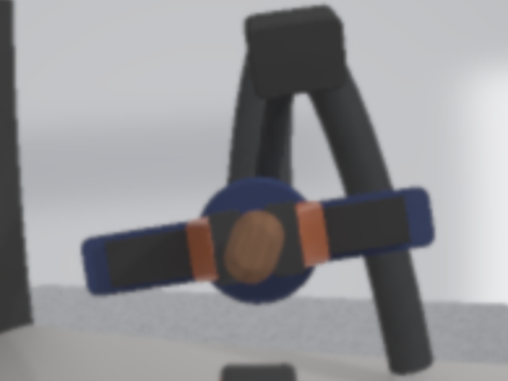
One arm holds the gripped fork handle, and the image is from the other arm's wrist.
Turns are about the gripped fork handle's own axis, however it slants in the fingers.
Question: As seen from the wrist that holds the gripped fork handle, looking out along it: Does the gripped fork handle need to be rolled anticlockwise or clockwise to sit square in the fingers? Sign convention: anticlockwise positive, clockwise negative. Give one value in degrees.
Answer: -27.5
